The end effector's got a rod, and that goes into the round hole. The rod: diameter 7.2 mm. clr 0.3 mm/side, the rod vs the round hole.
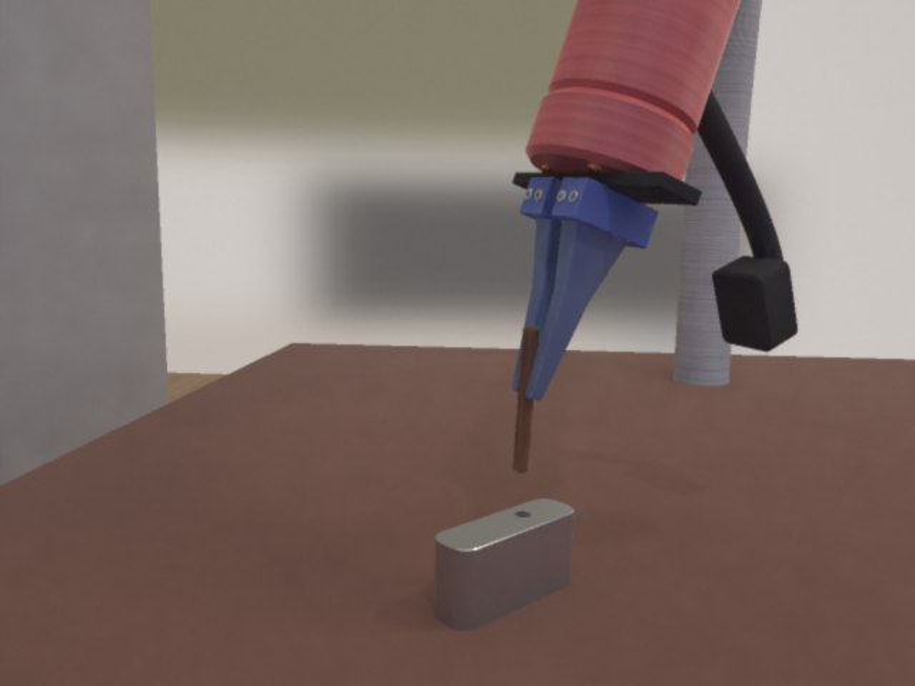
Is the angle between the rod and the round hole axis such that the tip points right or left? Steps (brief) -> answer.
Tip at (520, 470)
50 mm back along its center line: (528, 362)
If it were straight, that would be at (523, 361)
The difference has a component of 5.4 px right
At about 2.29 px/mm, that's 5.4 / 2.29 = 2.4 mm
Its top leans asin(2.4 / 50) = 3° that way, so its tip points left
Final answer: Left

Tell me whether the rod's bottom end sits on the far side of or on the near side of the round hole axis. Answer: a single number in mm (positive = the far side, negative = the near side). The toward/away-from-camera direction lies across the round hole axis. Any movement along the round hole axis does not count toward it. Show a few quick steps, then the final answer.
Tip at (520, 470), round hole at (522, 514)
Gap along the axis ≈ 19.3 mm
Pushed straight in, it lands at (519, 511)
Its miss has a component of 2.3 px to the far side
Scale that way ≈ 0.82 px/mm
Offset = 2.3 / 0.82 = 2.8 mm
Final answer: 2.8

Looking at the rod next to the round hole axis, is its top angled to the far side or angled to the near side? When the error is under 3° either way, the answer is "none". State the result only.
none

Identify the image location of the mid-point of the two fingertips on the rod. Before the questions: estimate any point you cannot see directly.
(525, 395)

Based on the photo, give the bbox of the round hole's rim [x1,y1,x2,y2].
[514, 511, 531, 517]

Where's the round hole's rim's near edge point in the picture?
(522, 517)

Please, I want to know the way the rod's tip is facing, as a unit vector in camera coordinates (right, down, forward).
[-0.06, 0.98, 0.19]

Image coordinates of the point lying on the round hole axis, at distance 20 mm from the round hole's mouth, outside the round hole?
(523, 471)
